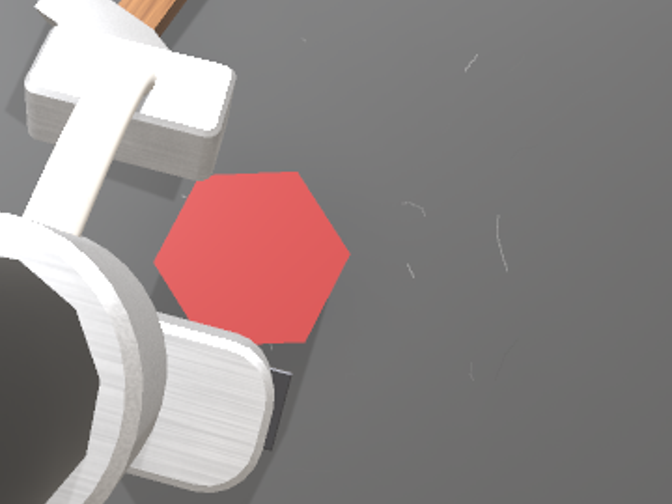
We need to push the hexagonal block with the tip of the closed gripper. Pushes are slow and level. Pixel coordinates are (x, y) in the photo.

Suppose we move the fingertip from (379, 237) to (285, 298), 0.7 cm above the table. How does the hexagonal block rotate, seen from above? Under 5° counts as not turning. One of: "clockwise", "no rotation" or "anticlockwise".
clockwise
